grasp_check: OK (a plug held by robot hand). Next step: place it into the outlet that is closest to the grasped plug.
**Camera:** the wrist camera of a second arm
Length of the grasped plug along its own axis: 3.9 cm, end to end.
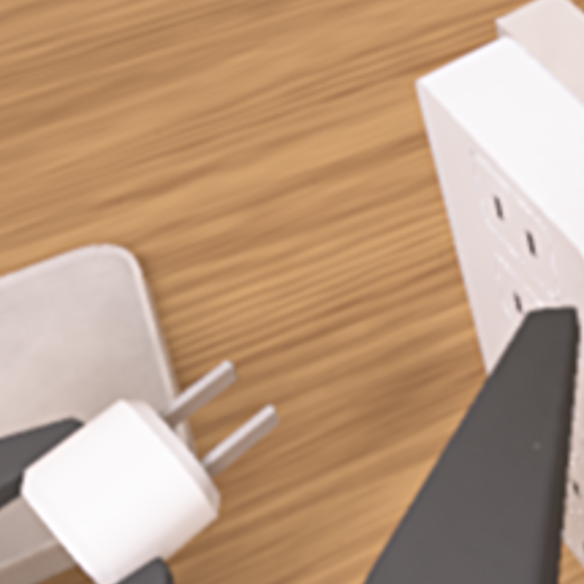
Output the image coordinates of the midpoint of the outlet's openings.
(514, 225)
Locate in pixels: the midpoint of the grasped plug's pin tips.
(254, 390)
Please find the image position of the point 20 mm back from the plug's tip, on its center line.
(160, 465)
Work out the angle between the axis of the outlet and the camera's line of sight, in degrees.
74°
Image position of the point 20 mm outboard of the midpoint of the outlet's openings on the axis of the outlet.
(431, 274)
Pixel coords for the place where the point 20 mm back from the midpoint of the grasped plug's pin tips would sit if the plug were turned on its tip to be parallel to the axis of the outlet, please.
(150, 451)
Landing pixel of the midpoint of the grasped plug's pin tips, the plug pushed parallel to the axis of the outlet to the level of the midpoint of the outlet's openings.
(520, 235)
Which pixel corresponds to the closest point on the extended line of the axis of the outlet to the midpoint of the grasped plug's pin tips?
(248, 380)
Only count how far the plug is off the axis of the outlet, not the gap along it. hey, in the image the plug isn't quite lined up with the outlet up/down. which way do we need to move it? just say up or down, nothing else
up
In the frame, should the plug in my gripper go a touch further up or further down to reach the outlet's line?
up
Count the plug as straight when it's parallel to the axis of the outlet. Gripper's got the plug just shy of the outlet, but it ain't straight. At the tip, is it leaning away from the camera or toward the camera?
Away
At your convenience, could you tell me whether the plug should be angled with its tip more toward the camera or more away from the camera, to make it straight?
Toward
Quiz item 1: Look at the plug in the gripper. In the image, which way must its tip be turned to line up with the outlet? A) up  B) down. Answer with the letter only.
B
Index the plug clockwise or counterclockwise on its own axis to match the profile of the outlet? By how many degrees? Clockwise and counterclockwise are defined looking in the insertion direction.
Counterclockwise, 13°
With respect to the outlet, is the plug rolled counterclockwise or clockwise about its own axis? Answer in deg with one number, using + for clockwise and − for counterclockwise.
+13
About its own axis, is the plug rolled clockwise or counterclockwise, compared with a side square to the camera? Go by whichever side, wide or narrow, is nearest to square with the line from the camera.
Counterclockwise
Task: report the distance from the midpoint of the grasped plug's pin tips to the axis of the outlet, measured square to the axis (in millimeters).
2.3 mm
